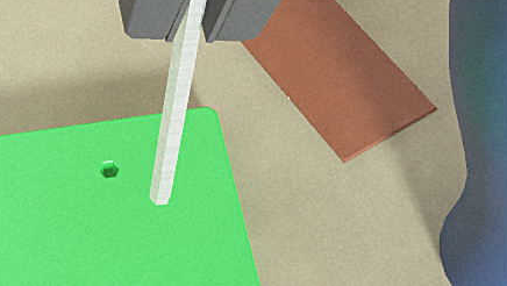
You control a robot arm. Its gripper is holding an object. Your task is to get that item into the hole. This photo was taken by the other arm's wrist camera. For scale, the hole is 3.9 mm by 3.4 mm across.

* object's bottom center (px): (159, 196)
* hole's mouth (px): (109, 169)
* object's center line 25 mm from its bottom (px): (174, 112)
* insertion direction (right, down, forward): [0.08, 0.63, 0.77]
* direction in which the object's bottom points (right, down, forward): [0.00, 0.63, 0.78]
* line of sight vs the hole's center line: 30°
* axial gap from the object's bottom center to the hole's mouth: 39.5 mm
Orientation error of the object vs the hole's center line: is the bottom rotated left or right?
left
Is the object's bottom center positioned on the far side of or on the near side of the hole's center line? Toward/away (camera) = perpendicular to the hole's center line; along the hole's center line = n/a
near side
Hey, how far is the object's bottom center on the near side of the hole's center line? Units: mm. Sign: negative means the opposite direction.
27.7
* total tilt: 5°
